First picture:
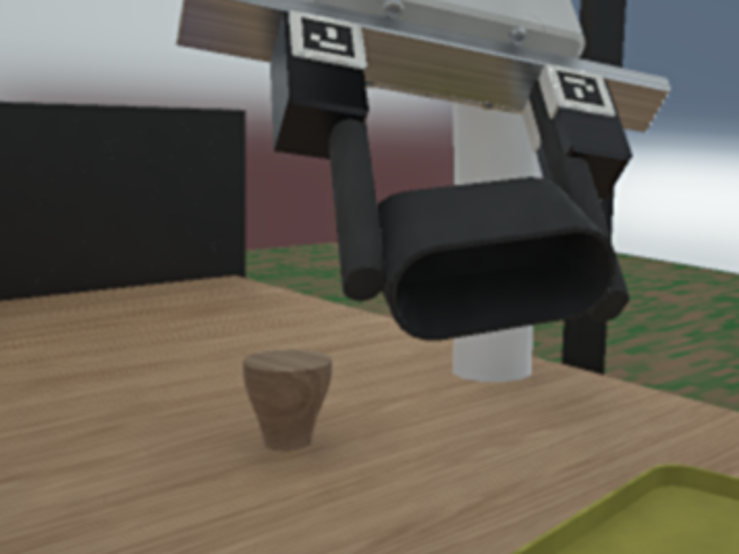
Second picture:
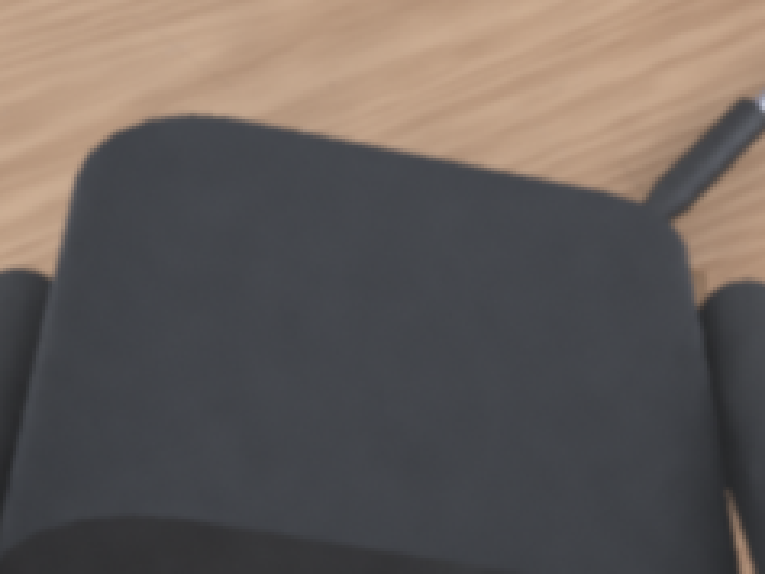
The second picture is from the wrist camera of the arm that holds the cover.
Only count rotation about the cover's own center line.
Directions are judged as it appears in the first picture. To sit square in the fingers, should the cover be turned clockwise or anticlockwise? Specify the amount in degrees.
15° clockwise

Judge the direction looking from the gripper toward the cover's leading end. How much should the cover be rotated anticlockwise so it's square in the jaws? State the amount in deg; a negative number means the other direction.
15
